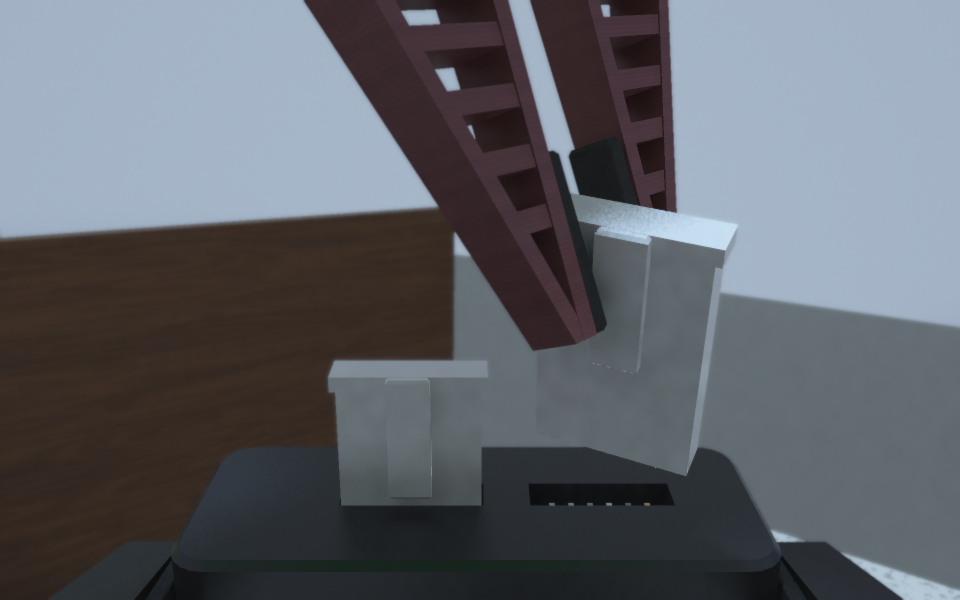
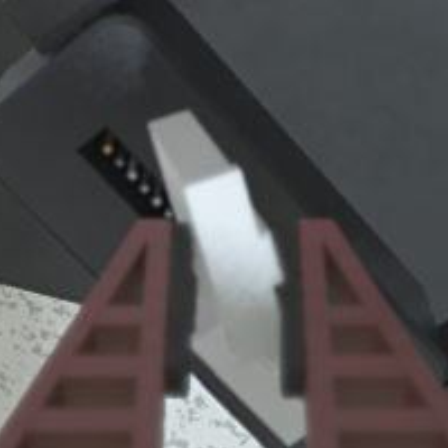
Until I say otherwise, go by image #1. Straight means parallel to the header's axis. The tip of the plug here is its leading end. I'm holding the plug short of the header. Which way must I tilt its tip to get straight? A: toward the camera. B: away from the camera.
A
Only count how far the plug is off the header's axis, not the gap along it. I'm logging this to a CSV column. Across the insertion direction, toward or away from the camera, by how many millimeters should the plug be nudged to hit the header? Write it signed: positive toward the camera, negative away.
-9.5
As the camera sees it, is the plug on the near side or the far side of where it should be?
the near side
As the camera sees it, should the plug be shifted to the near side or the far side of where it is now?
the far side
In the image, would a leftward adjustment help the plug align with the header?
Yes
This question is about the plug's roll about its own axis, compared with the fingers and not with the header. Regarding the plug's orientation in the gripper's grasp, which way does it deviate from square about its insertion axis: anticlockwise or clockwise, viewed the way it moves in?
Anticlockwise
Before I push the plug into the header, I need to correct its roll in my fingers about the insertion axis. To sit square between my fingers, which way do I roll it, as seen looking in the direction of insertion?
Clockwise
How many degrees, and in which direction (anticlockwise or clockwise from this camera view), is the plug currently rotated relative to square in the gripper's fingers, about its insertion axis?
15.3°, anticlockwise
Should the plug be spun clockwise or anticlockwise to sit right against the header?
anticlockwise
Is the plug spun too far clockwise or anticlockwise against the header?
clockwise
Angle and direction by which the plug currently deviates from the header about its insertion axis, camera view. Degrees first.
25.3° clockwise
